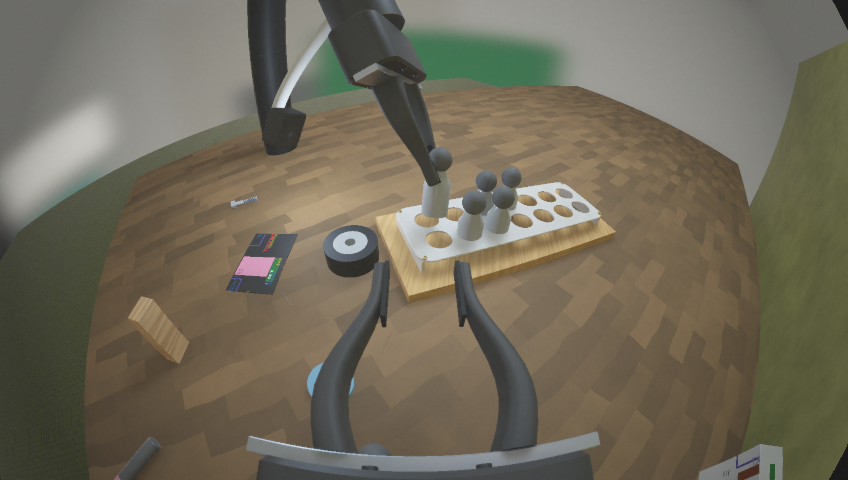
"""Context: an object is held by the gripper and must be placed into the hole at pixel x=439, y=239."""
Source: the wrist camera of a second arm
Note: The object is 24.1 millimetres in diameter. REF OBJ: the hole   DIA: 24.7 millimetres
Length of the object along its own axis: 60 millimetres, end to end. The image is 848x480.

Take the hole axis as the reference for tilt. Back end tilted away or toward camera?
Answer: away
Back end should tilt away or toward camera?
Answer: toward
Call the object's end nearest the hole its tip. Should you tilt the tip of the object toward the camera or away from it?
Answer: away
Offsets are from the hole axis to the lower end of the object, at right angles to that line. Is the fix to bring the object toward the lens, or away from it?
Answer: Toward the lens, 14.1 mm.
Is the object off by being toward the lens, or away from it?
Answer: Away from the lens, 14.1 mm.
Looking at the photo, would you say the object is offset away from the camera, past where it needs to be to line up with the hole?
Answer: Yes
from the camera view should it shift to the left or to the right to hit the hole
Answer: to the right
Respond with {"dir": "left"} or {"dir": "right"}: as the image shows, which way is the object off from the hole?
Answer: {"dir": "left"}
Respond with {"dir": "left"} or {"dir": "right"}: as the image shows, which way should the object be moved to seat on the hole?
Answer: {"dir": "right"}
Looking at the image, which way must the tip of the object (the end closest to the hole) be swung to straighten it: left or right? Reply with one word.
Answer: right
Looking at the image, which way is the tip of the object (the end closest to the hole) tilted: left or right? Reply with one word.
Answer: left
